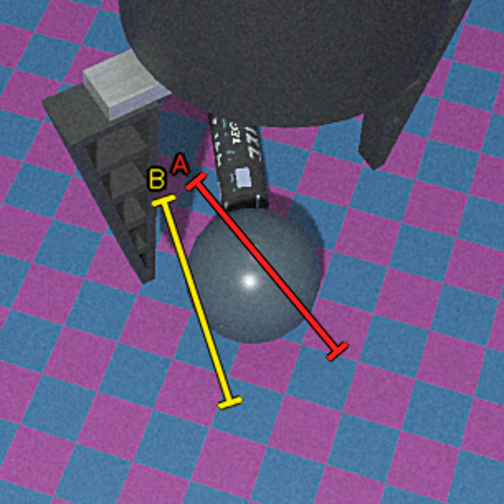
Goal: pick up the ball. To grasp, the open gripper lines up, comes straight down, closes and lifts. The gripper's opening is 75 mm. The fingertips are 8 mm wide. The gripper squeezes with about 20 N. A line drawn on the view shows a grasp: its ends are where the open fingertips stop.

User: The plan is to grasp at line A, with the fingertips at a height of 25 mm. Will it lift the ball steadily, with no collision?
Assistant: Yes.
